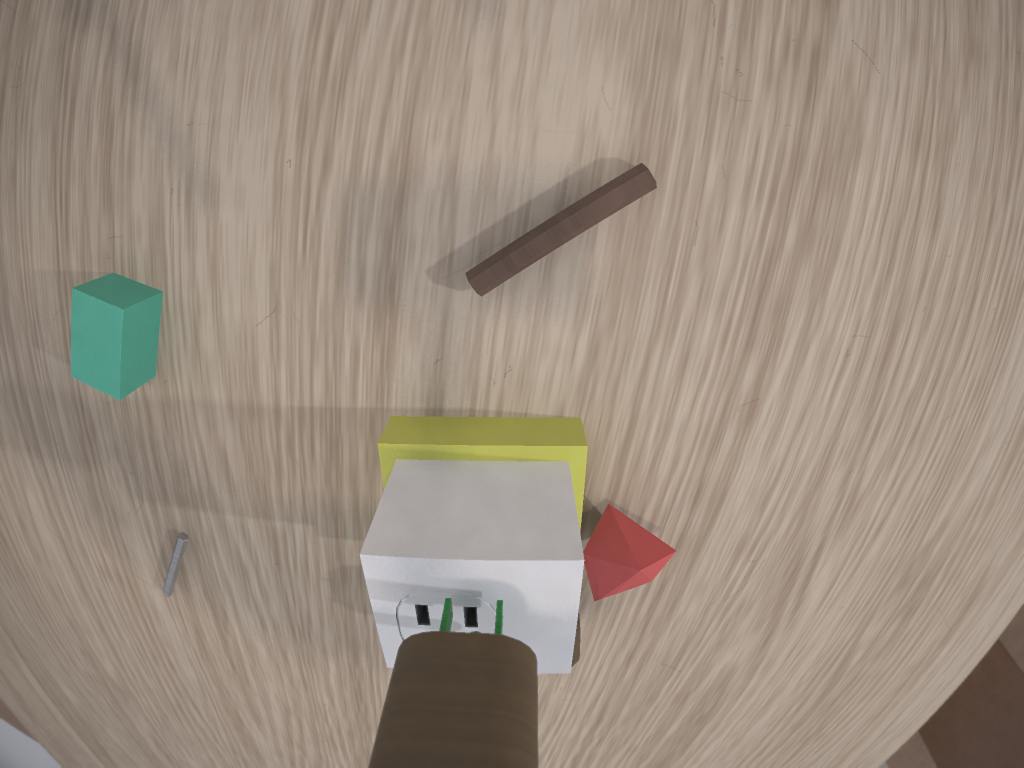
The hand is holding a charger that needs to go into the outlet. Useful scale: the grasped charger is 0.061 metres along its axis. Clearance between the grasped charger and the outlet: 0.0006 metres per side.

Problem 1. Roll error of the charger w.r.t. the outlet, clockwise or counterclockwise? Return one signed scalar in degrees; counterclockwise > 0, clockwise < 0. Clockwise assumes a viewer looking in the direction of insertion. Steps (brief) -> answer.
Across its leading end, its midline runs from (447,619) to (503,621)
Matched to the outlet, that would run from (447,619) to (503,621)
So it's rolled about 0°
=> 0
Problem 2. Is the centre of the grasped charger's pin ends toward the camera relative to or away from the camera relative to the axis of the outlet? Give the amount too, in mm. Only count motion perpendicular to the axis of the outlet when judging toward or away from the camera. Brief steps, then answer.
Leading end at (475,620), outlet at (448,628)
Gap along the axis ≈ 2.5 mm
Pushed straight in, it lands at (476,613)
Its miss has a component of 18.4 px toward the camera
Scale that way ≈ 2.41 px/mm
Offset = 18.4 / 2.41 = 7.6 mm
=> toward, 7.6 mm
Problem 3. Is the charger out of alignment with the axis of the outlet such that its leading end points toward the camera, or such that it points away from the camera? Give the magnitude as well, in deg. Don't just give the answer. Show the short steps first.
Leading end at (475,620)
30 mm back along its center line: (464,716)
If it were straight, that would be at (467,719)
The difference has a component of 2.4 px toward the camera
At about 2.22 px/mm, that's 2.4 / 2.22 = 1.1 mm
Its back end leans asin(1.1 / 30) = 2° that way, so its leading end points away from the camera
=> away, 2°
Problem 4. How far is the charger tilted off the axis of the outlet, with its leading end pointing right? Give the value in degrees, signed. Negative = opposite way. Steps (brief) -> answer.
Leading end at (475,620)
30 mm back along its center line: (464,716)
If it were straight, that would be at (467,719)
The difference has a component of 3.1 px left
At about 4.67 px/mm, that's 3.1 / 4.67 = 0.7 mm
Its back end leans asin(0.7 / 30) = 1° that way, so its leading end points right
=> +1
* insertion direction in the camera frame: [0.01, -0.39, 0.92]
